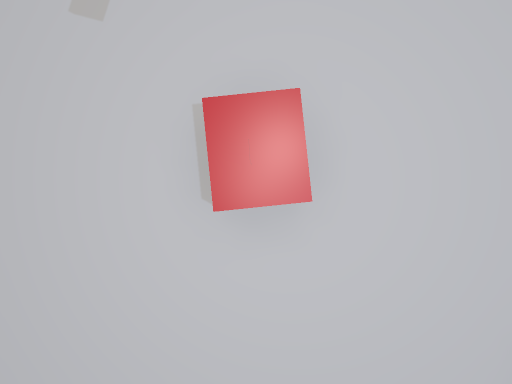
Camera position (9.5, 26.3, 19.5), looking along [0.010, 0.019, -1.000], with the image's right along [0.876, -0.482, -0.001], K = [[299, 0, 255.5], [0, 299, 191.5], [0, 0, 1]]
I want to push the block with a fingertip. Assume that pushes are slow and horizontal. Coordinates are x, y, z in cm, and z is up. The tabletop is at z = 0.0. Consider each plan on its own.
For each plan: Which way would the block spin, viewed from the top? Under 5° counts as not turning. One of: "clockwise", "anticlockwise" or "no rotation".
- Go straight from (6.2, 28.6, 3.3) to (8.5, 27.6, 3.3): anticlockwise
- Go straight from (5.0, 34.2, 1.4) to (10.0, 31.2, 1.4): clockwise
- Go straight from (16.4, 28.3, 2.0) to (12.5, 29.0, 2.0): anticlockwise
